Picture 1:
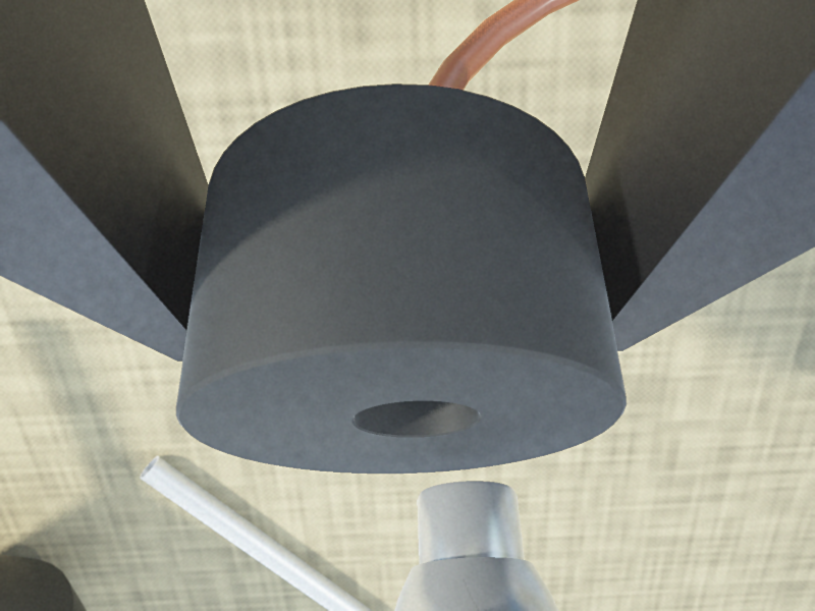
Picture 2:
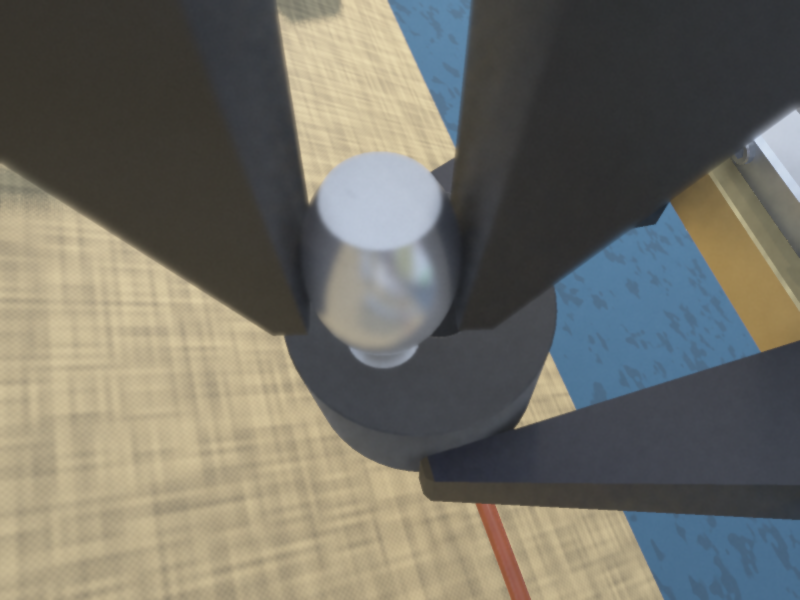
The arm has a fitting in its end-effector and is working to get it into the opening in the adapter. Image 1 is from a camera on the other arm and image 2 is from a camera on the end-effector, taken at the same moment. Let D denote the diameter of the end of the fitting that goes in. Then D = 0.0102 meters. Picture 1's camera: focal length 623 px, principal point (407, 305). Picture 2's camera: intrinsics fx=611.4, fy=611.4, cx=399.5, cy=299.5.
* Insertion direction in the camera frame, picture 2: [0.07, 0.46, 0.89]
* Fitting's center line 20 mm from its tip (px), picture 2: (381, 258)
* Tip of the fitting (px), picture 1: (466, 493)
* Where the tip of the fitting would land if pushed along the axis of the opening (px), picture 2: (386, 349)
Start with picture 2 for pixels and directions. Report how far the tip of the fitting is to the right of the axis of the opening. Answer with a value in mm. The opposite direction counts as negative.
-8.6
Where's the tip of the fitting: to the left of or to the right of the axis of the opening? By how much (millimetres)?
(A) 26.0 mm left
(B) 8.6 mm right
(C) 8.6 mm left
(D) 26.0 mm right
C
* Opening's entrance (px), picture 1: (416, 420)
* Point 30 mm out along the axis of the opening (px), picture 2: (436, 175)
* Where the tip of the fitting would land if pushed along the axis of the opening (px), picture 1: (463, 445)
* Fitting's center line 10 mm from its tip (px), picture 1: (474, 600)
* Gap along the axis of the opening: 5.0 mm
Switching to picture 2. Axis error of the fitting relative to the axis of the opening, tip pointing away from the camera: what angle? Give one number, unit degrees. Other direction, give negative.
-1
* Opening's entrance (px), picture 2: (439, 301)
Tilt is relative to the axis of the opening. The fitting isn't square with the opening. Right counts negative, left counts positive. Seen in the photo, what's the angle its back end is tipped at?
-5°
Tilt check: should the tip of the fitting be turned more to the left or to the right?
right
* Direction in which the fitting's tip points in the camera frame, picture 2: [-0.01, 0.48, 0.88]
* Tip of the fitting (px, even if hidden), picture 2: (383, 335)
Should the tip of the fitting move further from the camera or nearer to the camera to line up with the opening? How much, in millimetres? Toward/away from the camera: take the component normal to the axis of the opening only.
6.8 mm further
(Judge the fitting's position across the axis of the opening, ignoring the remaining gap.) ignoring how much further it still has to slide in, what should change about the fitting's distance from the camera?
make it farther
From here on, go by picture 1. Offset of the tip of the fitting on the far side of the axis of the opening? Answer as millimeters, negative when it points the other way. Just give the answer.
10.0
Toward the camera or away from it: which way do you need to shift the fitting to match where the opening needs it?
Toward
